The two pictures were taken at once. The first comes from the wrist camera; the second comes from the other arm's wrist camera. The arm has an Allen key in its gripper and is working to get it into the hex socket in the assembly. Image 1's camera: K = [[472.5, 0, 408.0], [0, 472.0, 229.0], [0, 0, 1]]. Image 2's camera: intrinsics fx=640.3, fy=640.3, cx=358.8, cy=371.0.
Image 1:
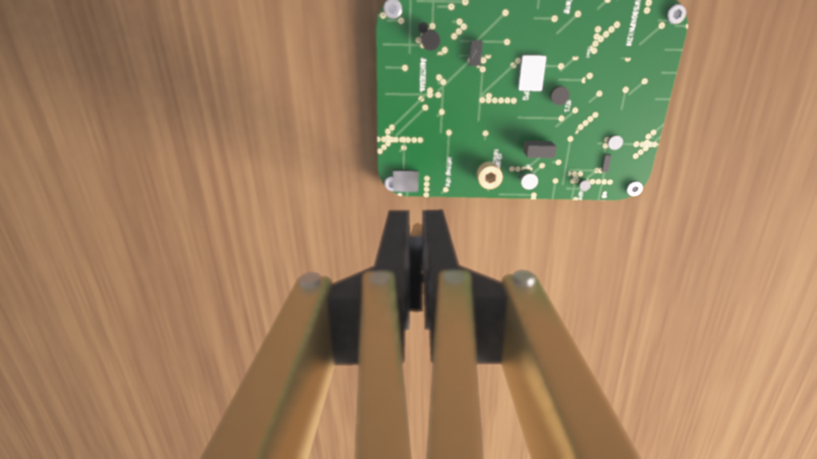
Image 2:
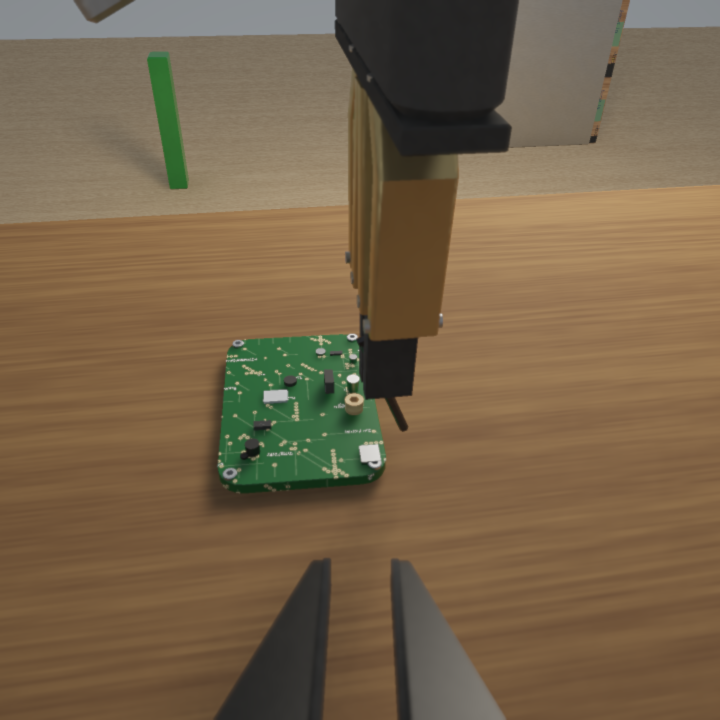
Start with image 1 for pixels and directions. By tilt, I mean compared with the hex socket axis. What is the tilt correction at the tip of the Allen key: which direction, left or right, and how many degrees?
Right, 3°

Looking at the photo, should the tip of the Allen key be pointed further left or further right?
It should be pointed further right.

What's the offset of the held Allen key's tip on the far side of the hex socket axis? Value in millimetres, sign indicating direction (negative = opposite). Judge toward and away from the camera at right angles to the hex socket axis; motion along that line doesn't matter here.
11.7

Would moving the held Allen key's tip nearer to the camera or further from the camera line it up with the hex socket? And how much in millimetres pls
nearer, 11.7 mm

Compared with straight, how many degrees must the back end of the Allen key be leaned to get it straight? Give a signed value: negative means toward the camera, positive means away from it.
+21°

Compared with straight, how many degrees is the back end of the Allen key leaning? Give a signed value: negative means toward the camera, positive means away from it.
-21°
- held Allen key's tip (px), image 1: (417, 227)
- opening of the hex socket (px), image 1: (490, 177)
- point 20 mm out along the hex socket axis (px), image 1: (499, 198)
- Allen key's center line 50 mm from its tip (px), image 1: (415, 242)
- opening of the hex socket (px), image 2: (354, 399)
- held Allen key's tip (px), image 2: (404, 428)
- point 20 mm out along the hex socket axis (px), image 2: (354, 364)
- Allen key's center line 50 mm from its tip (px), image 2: (363, 342)
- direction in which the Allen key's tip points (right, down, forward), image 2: [0.34, 0.69, 0.63]
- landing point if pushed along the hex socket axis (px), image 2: (403, 436)
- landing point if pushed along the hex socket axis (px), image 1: (417, 222)
